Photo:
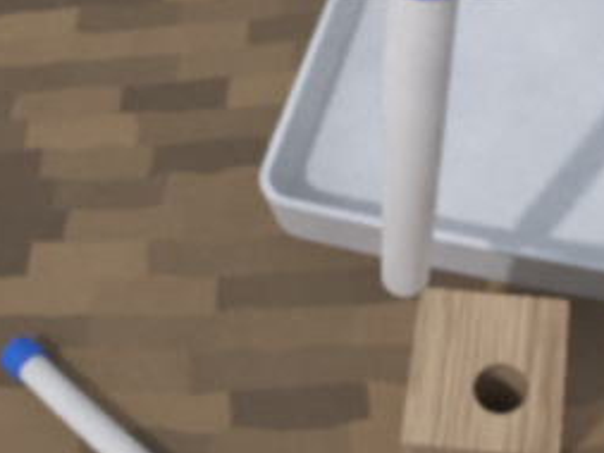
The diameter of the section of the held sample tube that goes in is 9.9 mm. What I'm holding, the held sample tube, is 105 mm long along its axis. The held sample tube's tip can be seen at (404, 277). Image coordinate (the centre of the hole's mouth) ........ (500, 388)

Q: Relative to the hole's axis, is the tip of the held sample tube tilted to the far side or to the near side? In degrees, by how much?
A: Near side, 4 degrees

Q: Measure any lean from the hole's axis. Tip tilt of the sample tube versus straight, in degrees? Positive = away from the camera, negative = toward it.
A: -4°

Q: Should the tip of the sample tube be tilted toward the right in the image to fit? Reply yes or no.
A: yes

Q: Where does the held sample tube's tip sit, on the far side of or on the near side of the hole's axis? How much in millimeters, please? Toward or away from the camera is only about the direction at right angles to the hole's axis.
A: Far side, 23 mm

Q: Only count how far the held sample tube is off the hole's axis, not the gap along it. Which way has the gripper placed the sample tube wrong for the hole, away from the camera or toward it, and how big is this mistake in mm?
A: Away from the camera, 23 mm.

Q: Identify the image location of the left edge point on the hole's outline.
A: (472, 386)

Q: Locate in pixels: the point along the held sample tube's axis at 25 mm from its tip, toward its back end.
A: (408, 222)

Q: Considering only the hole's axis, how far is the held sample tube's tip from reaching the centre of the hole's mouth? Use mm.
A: Unclear when looking along the axis: roughly 0 to 14 mm. A side view would help.

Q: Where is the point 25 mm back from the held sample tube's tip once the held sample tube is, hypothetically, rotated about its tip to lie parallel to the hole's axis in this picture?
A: (402, 230)

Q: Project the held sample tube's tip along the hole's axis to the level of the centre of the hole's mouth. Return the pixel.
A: (405, 277)

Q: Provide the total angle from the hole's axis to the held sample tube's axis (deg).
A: 4 degrees
